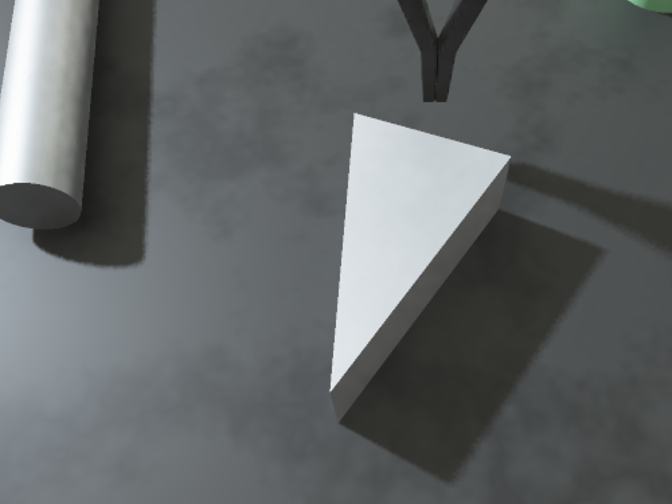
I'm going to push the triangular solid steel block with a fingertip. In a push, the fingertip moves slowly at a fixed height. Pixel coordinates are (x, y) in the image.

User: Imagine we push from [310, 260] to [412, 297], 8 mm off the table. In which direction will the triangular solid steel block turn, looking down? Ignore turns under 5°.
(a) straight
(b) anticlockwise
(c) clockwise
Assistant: b
